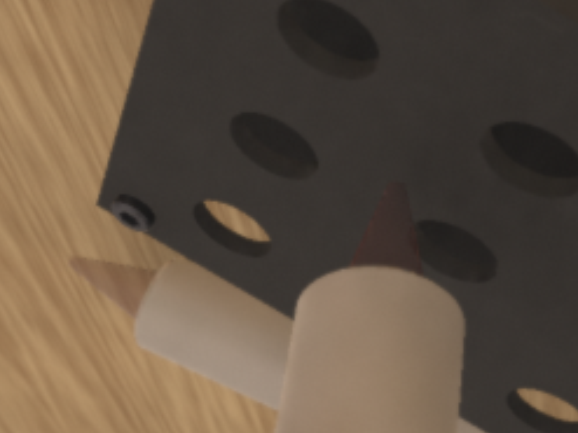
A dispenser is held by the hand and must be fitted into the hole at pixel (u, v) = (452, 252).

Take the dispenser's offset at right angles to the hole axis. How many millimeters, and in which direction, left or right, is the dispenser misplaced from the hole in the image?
9 mm, left

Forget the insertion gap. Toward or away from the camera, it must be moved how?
Away from the camera

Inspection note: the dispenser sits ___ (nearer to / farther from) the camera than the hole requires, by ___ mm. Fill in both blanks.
Nearer to, 11 mm

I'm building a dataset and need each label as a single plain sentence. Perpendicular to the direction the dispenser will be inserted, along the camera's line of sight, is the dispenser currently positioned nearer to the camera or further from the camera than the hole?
It is positioned nearer to the camera.

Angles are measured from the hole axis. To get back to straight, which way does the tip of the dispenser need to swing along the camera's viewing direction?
Toward the camera

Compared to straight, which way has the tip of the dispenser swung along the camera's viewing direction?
Away from the camera

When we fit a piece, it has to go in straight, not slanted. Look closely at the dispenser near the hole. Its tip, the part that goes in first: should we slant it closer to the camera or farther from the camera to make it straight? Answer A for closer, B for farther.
A

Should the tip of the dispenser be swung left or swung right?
It should be swung right.
